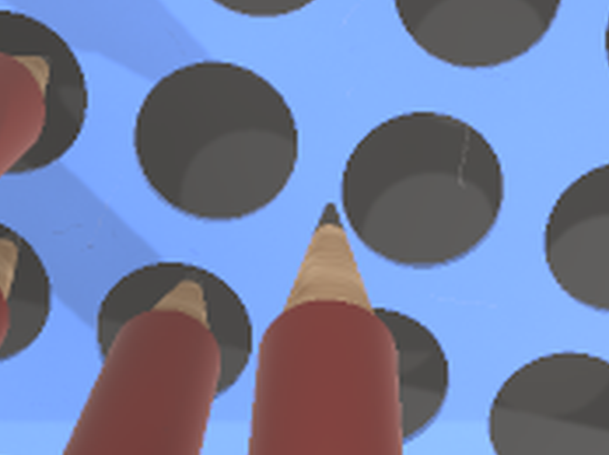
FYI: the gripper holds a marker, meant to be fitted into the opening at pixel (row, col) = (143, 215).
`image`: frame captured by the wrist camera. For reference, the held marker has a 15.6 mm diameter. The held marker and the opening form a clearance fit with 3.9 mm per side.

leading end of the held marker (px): (330, 207)
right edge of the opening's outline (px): (296, 161)
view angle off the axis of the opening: 15°
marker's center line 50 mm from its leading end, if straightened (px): (325, 353)
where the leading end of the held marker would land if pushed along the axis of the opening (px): (330, 192)
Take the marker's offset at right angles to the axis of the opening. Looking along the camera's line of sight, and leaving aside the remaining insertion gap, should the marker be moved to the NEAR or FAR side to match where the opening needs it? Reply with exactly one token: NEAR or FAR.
NEAR
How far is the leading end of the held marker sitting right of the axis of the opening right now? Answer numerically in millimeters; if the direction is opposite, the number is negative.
17.4
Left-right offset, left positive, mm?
-17.4 mm
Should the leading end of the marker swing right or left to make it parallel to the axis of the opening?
right
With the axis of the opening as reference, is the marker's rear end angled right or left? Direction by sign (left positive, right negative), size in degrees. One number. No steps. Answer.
-3
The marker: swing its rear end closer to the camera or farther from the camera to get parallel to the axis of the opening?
closer
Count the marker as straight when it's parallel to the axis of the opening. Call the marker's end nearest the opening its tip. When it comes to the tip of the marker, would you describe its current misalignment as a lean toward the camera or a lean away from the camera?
Toward
